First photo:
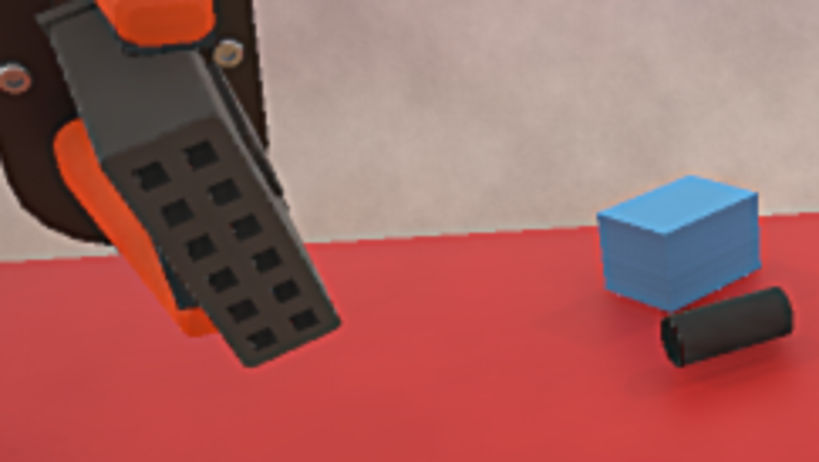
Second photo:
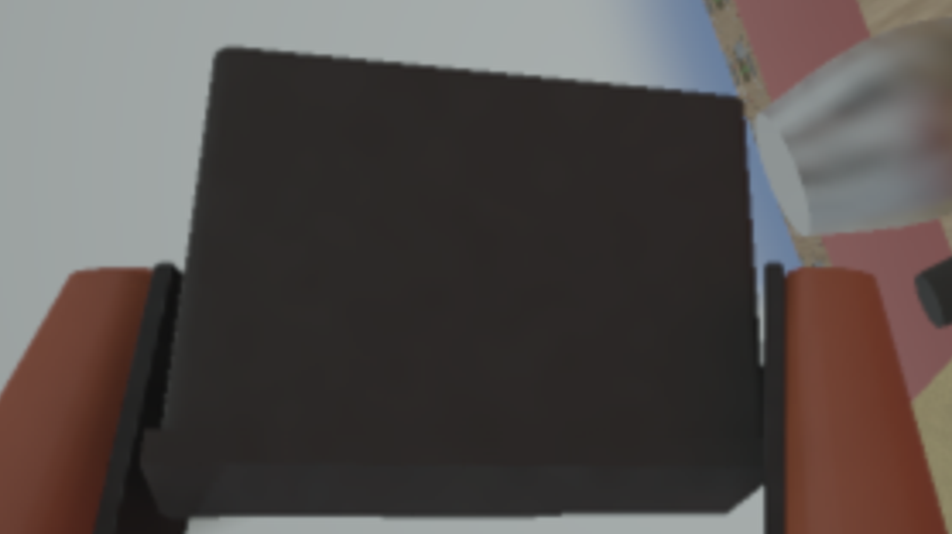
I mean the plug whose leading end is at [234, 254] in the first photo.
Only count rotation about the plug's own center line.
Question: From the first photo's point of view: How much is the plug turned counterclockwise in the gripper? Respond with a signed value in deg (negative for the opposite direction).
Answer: 18
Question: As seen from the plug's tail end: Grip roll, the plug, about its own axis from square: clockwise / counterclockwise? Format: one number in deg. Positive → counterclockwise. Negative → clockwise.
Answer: -18
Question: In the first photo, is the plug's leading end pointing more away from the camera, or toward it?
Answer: Toward
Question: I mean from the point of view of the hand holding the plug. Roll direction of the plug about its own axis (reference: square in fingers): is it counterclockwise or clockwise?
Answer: Clockwise
